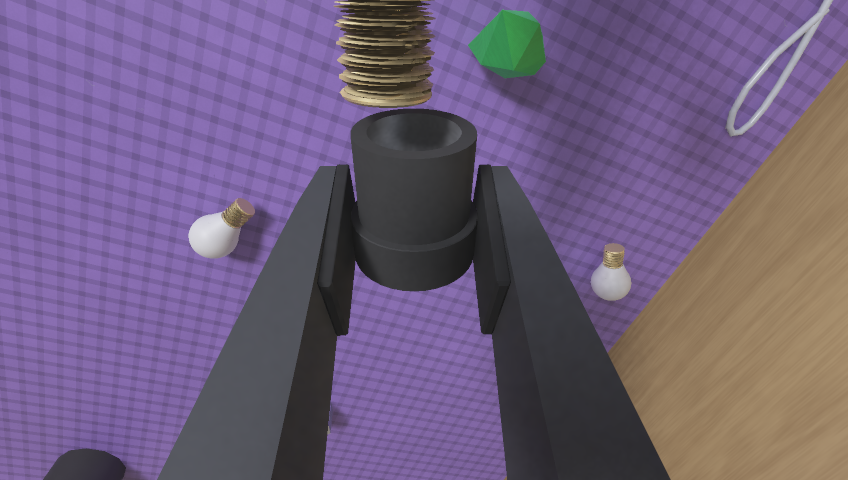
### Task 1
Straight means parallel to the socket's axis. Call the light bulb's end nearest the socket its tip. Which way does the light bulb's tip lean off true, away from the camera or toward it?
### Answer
Toward

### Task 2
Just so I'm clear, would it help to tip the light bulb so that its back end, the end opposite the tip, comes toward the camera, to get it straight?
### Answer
Yes

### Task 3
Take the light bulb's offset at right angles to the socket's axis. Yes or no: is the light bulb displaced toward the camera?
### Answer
No

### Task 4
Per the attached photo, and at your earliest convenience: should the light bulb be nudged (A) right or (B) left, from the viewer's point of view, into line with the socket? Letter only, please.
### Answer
A

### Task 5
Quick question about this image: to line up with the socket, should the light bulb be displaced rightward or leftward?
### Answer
It should be displaced rightward.

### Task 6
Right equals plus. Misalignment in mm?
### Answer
-4 mm
